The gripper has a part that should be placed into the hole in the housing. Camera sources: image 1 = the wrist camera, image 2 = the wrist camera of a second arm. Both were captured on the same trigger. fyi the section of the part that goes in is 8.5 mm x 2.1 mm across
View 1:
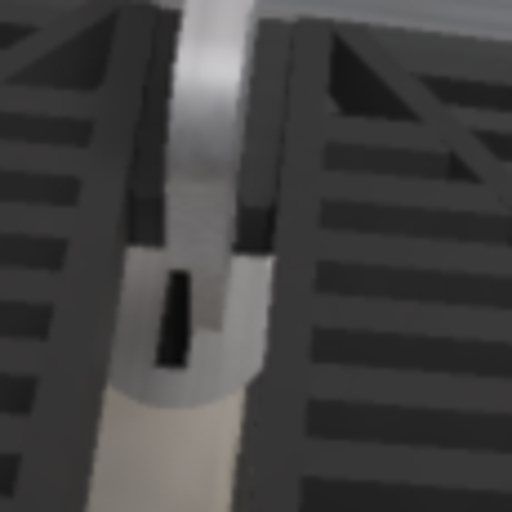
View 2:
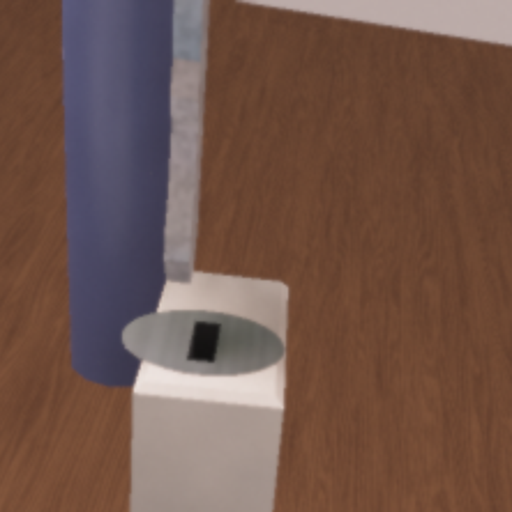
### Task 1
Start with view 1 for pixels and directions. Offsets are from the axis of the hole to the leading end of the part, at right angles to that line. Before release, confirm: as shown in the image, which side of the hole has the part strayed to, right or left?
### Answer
Right
